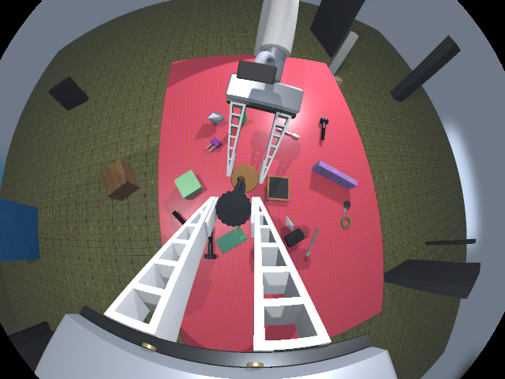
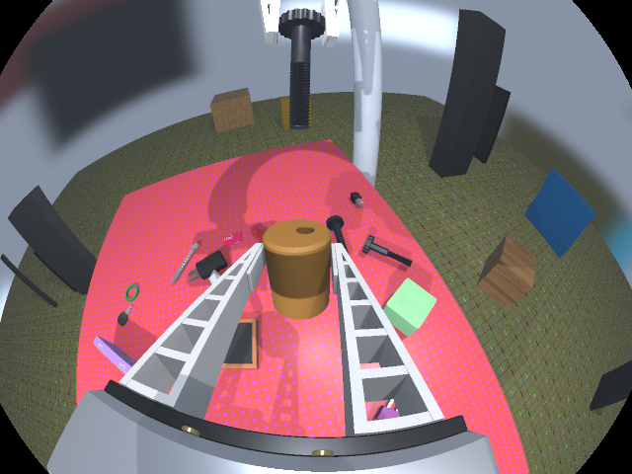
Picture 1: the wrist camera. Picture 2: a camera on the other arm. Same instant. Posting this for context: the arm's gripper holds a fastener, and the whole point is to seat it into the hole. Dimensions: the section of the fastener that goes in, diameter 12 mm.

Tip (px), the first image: (240, 185)
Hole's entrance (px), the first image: (241, 179)
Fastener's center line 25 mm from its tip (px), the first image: (239, 191)
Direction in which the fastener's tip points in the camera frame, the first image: [0.03, -0.29, 0.96]
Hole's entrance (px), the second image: (305, 229)
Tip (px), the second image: (299, 128)
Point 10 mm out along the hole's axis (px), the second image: (304, 215)
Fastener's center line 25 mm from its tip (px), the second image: (299, 88)
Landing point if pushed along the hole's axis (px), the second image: (302, 229)
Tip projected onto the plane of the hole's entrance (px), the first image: (242, 180)
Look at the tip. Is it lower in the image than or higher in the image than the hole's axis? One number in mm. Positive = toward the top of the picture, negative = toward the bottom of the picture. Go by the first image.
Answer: -1
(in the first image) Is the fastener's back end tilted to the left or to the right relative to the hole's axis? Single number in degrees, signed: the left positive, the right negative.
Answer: 3.3
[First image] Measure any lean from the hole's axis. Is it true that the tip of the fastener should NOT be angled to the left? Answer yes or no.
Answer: no
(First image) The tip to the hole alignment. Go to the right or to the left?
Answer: Left
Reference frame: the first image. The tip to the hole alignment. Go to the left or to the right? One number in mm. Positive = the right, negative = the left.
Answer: -2
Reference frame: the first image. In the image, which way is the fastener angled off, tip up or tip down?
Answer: Tip up
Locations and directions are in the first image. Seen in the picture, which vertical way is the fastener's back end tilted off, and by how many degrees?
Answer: Down, 7.5°
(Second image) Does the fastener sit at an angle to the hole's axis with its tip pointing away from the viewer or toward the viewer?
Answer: Toward
